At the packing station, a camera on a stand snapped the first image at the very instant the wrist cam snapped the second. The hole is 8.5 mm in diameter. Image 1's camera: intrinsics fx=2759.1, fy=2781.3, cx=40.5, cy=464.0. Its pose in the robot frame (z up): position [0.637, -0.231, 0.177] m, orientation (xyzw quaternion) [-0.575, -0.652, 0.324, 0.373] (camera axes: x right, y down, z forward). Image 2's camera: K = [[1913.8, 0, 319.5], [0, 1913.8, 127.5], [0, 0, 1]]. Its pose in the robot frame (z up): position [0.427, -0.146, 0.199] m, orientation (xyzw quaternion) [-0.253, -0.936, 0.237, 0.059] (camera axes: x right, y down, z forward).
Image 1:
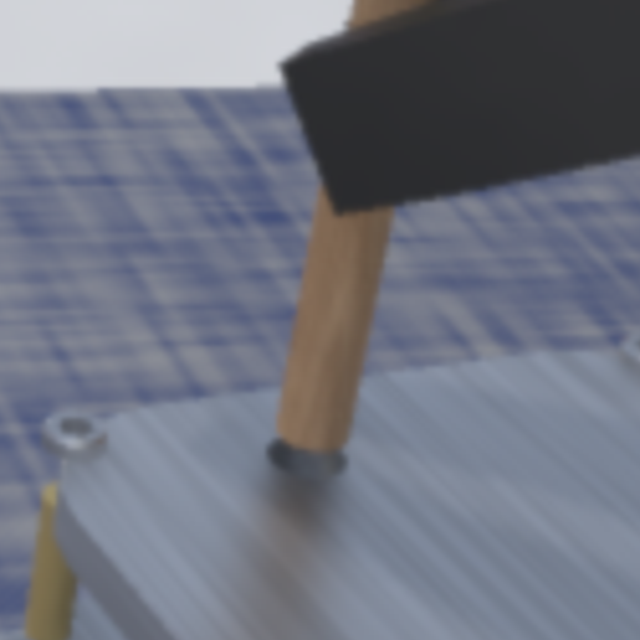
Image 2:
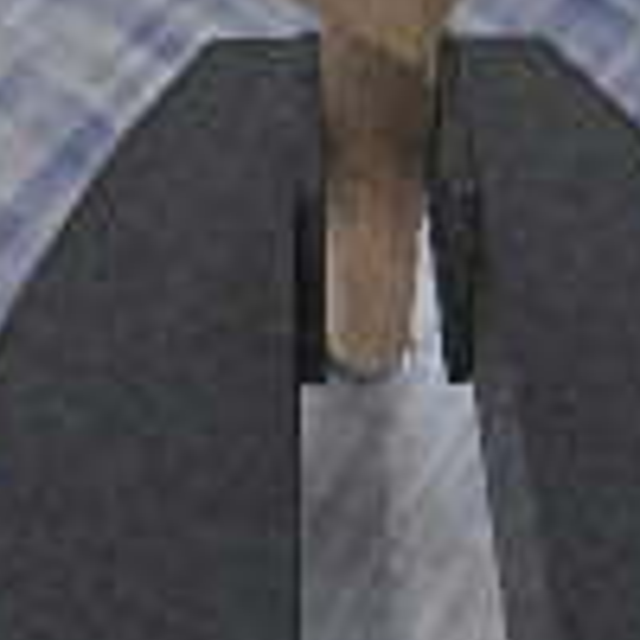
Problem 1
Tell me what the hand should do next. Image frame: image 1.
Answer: It's lined up and straight, so guide it straight in.
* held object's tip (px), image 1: x=312, y=431
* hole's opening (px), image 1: x=307, y=457
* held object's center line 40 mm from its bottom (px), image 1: x=381, y=67
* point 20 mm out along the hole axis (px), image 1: x=340, y=283
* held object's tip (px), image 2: x=368, y=330
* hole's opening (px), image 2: x=368, y=342
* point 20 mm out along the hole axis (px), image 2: x=371, y=251
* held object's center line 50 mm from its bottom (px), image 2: x=379, y=45
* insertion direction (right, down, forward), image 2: [0.01, 0.47, 0.88]
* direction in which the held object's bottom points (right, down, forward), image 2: [0.01, 0.47, 0.88]
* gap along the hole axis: 3.0 mm
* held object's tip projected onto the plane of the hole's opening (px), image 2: x=368, y=343
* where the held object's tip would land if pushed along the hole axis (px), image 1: x=307, y=457
